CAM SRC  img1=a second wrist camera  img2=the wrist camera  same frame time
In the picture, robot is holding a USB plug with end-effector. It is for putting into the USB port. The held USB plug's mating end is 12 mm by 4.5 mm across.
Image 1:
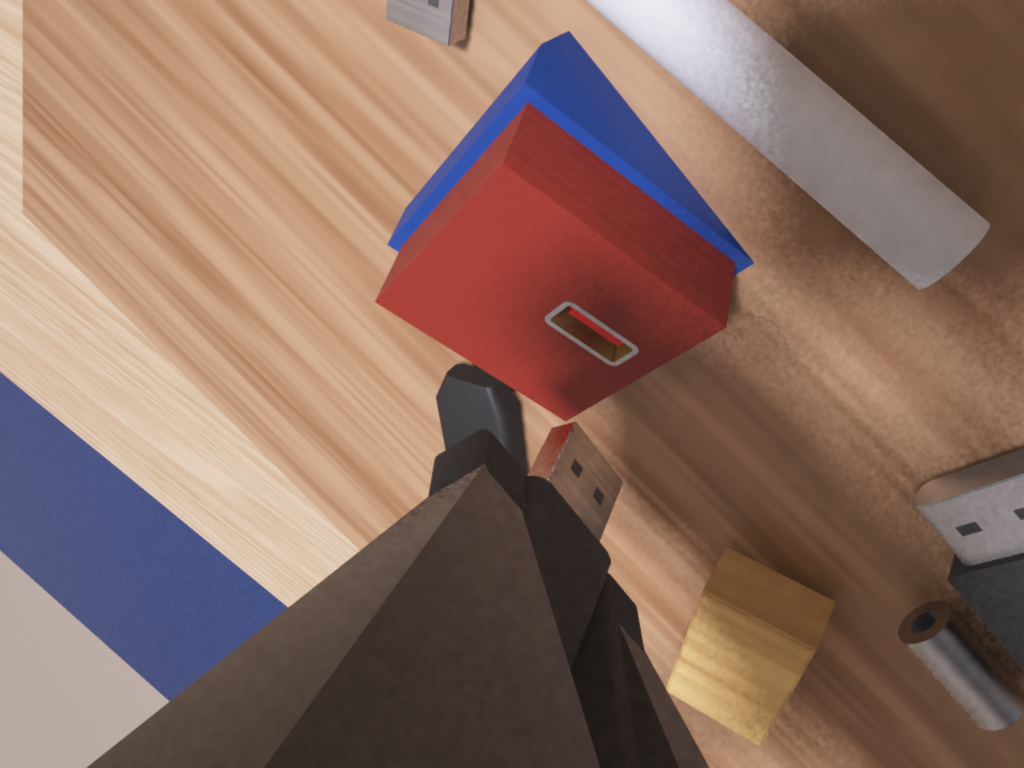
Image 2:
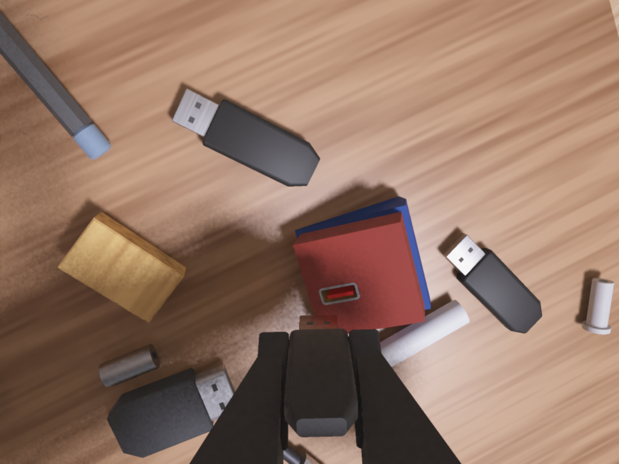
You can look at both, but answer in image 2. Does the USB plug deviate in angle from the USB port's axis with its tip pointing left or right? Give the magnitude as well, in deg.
11° left
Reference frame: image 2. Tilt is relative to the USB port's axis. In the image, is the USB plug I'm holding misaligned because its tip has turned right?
No
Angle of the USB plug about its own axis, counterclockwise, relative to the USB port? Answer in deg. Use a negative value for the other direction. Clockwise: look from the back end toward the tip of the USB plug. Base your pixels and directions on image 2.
-14
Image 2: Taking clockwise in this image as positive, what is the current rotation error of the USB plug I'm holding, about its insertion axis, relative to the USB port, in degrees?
+14°
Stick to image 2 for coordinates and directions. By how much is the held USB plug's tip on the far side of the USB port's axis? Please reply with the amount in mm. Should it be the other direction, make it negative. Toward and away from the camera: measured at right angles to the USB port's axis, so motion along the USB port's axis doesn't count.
2
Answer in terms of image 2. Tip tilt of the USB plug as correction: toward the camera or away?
As correction, the tip should be tilted 4° toward the camera.
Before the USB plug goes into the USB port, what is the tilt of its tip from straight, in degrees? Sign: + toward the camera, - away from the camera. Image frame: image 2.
-4°
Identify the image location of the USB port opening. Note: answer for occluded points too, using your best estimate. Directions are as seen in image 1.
(591, 334)
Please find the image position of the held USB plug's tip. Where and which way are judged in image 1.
(588, 454)
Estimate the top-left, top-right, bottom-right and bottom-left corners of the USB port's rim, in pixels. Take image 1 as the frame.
(549, 319), (568, 304), (634, 349), (613, 362)
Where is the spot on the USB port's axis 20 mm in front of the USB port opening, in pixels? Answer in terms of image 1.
(562, 445)
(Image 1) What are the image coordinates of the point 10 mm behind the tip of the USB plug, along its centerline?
(563, 509)
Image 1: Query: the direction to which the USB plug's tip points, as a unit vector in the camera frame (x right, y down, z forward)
[0.38, -0.65, 0.66]
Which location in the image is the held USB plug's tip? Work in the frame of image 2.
(318, 320)
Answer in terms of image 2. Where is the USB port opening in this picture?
(339, 293)
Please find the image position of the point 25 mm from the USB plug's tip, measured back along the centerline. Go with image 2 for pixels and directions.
(319, 363)
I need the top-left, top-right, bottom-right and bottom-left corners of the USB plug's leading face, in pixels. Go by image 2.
(299, 315), (336, 314), (337, 326), (300, 327)
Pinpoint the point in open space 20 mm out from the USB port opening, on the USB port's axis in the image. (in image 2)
(330, 320)
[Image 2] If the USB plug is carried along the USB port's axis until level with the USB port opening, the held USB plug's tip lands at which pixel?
(328, 295)
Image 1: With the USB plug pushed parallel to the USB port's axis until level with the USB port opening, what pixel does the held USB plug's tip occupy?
(613, 349)
